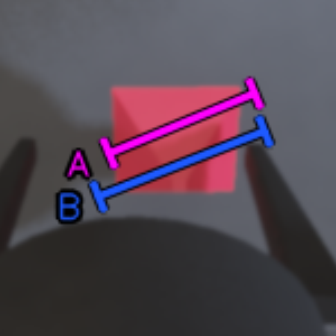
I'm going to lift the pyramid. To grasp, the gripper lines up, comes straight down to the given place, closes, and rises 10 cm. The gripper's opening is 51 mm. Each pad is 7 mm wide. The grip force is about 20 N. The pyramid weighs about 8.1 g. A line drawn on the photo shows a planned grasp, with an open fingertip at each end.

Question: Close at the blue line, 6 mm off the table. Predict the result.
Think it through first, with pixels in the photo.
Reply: Open fingertips: (98, 196) and (264, 131)
Way in: clear.
The fingers overlap it by 14 mm from their tips.
They meet a corner or a slope.
That's too steep for friction to hold.
Answer: It slips out of the fingers as they lift.
